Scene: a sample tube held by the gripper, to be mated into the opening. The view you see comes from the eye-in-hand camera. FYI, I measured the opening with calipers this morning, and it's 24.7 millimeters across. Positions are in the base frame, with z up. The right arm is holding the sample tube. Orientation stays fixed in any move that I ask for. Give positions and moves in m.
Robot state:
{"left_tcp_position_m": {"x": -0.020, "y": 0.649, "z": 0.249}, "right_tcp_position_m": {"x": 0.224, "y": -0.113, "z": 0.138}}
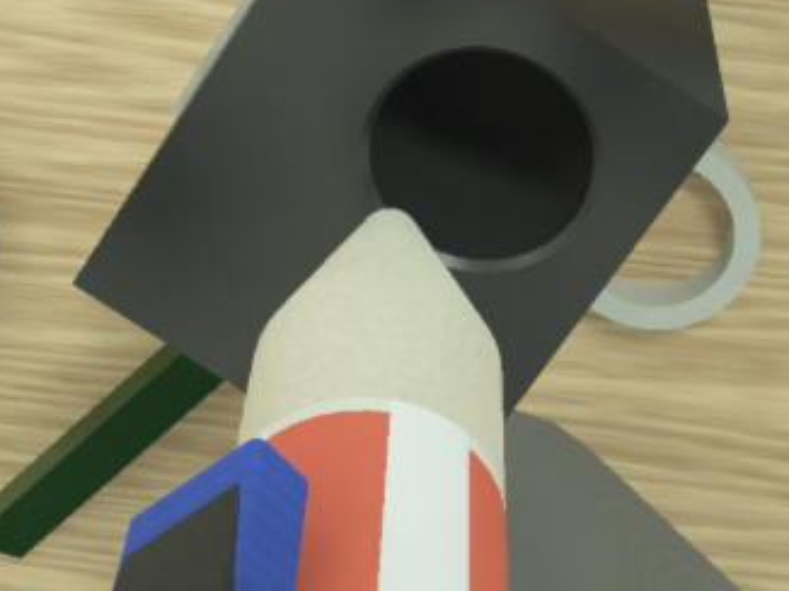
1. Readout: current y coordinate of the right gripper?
-0.113
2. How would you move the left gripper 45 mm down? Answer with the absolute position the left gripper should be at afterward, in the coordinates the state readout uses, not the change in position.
{"x": -0.020, "y": 0.649, "z": 0.204}
